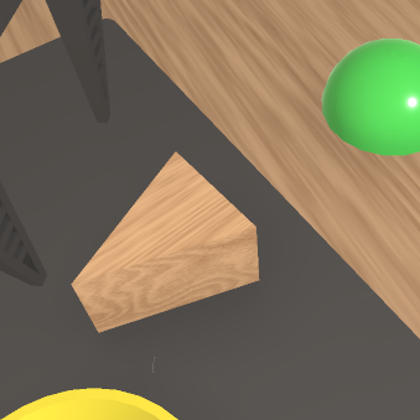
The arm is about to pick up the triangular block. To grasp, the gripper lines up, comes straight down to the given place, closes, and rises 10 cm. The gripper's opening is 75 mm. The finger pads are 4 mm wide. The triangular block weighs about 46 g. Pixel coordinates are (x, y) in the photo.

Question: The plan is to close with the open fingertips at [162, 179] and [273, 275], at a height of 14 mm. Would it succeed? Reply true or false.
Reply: true
